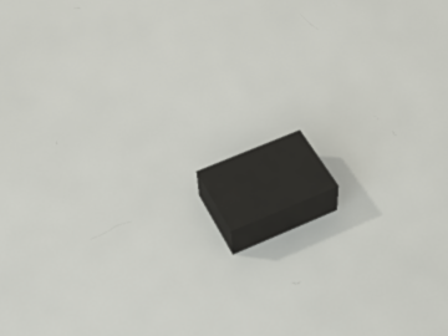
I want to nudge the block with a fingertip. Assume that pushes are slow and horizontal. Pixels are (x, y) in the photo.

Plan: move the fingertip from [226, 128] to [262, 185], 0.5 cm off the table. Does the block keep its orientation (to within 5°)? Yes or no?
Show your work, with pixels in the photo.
In the photo, it goes mostly down.
The center of mass is at [267, 190].
The push's line passes through the center of mass.
Pushing down, through the center of mass, slides it with almost no turn.
Answer: Yes
